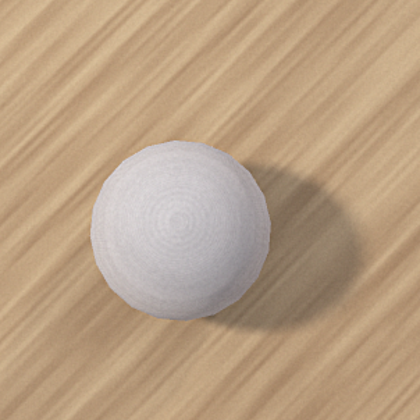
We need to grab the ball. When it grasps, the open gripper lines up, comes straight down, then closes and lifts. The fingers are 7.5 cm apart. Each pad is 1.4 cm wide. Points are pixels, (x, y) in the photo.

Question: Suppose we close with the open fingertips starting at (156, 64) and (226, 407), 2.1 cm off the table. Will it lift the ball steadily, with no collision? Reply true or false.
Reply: true
